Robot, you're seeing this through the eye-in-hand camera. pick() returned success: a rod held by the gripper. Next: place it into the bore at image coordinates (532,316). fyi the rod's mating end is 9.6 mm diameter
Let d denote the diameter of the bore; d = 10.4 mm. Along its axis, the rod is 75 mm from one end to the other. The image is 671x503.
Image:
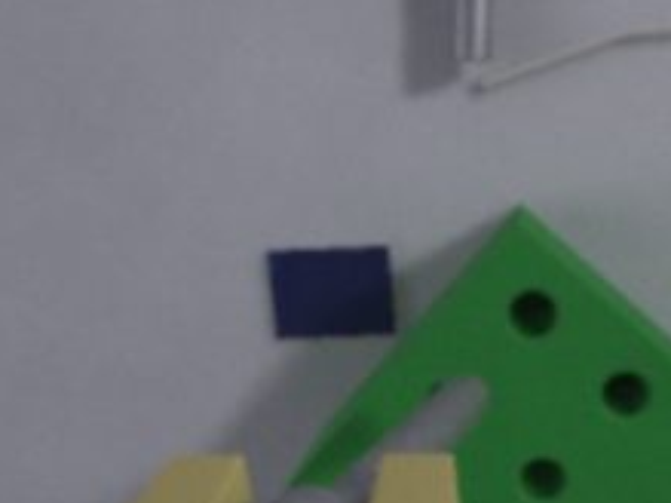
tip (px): [465, 396]
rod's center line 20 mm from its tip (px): [428, 435]
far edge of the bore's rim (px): [529, 339]
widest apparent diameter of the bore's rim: 48 px
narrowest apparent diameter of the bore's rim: 47 px
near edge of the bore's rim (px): [534, 292]

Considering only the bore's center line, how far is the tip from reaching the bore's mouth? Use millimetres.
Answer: Hard to tell when looking along the axis: probably 14 to 32 mm. A look from the side would help.
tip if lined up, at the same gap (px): [533, 339]
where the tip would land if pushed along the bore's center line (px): [471, 367]
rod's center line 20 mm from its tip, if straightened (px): [457, 436]

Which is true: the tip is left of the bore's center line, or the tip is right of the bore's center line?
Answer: left

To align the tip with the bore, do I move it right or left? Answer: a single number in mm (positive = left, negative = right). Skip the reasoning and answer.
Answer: -11.9

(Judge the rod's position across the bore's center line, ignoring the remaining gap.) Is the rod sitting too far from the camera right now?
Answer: Yes

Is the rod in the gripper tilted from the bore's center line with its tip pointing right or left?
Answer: right

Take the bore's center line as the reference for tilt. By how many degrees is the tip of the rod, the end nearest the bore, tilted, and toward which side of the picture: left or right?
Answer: 14° to the right
